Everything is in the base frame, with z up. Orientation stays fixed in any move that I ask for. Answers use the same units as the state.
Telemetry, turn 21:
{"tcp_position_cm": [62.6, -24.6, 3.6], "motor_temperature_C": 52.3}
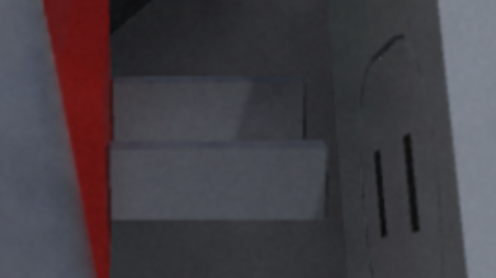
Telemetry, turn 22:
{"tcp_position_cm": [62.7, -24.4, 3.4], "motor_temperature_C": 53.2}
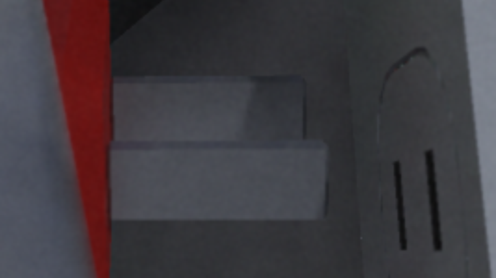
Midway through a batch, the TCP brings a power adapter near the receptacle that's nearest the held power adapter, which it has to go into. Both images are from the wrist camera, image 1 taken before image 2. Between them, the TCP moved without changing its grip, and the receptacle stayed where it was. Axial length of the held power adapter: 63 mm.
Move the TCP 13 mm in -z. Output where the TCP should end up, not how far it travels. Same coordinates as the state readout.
[62.7, -24.4, 2.1]

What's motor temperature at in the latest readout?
53.2 C

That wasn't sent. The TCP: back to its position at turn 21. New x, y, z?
[62.6, -24.6, 3.6]
